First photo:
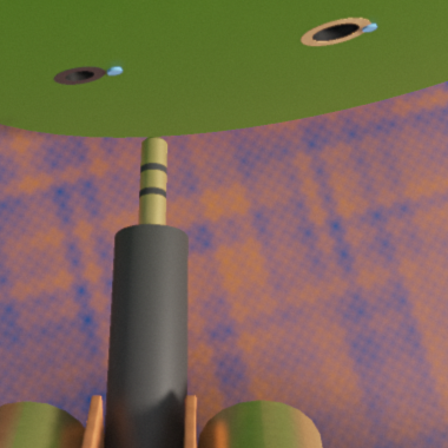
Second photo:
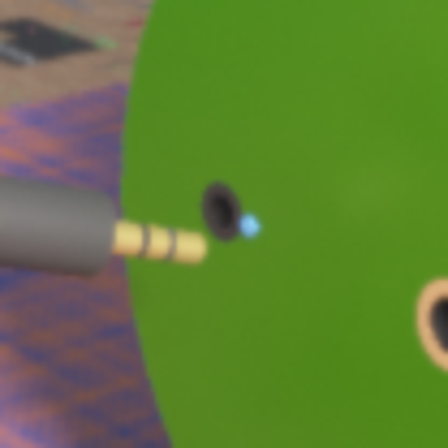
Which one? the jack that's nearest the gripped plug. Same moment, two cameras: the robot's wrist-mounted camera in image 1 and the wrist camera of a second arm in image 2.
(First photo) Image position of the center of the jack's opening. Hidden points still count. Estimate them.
[79, 75]
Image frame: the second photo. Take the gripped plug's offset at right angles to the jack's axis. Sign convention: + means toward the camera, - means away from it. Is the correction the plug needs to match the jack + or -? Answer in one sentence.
The correction is -.
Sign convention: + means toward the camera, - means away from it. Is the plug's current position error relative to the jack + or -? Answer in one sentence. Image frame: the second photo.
The error is +.
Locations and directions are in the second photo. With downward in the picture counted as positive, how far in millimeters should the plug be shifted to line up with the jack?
-3.4 mm
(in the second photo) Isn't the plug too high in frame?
No
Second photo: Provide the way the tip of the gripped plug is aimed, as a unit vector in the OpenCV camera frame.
[0.79, 0.17, 0.59]
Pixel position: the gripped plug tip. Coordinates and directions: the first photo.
[154, 140]
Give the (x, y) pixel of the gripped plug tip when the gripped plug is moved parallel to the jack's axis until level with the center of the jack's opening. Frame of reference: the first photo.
[140, 63]
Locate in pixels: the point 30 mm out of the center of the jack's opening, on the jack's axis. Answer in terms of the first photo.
[113, 292]
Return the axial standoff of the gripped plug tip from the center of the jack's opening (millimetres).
11.2 mm
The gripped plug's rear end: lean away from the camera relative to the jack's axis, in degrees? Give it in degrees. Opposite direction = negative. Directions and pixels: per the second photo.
+1.2
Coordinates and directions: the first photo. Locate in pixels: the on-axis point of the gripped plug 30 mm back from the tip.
[147, 366]
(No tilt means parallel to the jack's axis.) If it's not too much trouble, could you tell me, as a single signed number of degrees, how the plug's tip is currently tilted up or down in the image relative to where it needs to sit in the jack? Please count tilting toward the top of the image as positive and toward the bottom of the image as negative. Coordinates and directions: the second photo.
-18.9°
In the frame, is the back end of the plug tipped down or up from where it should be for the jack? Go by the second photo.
up
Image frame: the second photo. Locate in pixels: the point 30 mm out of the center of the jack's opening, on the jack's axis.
[12, 265]
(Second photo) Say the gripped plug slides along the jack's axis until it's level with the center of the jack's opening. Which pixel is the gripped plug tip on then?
[272, 229]
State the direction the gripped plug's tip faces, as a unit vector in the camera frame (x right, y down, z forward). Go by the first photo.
[0.00, -0.87, 0.48]
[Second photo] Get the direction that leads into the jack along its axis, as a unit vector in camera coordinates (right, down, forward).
[0.73, -0.15, 0.66]
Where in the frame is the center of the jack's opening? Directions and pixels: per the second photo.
[221, 212]
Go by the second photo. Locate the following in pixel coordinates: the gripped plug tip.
[198, 249]
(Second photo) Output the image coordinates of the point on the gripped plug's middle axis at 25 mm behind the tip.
[2, 220]
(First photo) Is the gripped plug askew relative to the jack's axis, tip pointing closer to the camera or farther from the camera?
farther
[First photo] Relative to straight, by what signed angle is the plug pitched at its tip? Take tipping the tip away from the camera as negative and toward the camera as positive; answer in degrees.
-15.6°
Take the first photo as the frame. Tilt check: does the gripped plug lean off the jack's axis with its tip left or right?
right
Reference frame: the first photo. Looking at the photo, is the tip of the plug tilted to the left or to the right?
To the right.
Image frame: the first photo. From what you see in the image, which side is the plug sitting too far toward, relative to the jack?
The right
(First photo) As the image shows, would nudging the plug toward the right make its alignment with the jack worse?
Yes
